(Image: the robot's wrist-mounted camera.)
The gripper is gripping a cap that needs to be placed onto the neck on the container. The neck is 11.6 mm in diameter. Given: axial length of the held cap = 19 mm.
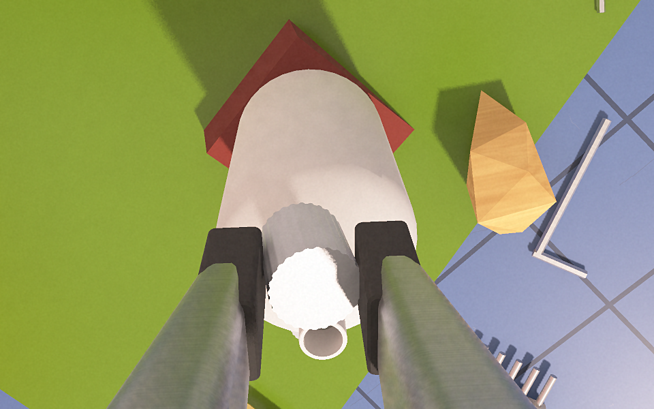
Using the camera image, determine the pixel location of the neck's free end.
[323, 340]

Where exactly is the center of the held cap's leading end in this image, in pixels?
[300, 241]

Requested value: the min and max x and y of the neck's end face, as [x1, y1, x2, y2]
[298, 320, 347, 360]

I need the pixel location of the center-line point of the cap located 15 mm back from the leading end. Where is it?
[312, 278]

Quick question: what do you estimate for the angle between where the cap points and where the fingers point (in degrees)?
8°

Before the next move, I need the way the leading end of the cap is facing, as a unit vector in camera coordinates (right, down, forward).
[-0.18, -0.42, 0.89]

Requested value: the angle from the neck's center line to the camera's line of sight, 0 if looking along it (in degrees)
37°

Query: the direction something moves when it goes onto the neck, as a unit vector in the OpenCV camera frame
[-0.05, -0.43, 0.90]

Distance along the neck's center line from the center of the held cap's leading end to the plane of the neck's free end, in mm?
11.8 mm

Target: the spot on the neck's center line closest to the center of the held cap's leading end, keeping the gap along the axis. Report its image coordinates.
[325, 372]

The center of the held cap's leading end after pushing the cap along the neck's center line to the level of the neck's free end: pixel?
[300, 215]

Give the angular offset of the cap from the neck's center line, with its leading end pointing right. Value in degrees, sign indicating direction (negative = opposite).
-8

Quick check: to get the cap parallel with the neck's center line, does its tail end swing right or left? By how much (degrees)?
Left, 8°

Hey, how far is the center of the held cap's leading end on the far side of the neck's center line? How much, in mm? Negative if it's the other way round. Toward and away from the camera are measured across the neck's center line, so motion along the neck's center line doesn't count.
-33.8

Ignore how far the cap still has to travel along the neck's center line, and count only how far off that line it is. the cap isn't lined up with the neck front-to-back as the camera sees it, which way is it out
forward, toward the camera

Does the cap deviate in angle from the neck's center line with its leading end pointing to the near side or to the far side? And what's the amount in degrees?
0°

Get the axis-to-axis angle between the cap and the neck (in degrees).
8°

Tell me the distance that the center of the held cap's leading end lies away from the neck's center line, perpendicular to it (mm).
34.0 mm
